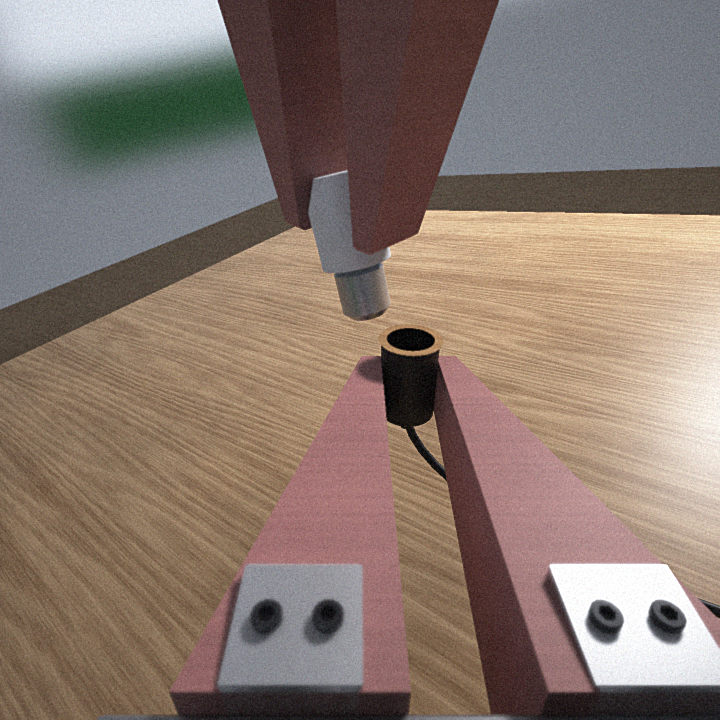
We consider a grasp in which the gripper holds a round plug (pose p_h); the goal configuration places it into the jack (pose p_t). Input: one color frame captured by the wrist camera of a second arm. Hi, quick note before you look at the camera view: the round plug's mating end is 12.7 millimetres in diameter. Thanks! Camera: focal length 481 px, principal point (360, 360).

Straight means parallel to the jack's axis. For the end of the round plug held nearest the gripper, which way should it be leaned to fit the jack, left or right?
right

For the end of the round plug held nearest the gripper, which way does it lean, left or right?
left

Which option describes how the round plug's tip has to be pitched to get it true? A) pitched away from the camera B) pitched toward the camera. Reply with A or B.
A

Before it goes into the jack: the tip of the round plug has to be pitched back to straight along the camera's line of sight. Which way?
Away from the lens

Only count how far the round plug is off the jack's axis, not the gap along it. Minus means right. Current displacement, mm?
11.6 mm

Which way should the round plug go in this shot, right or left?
It should go right.

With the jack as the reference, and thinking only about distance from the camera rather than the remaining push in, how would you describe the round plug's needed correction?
Further from the camera

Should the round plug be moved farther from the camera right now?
Yes

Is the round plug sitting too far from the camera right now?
No
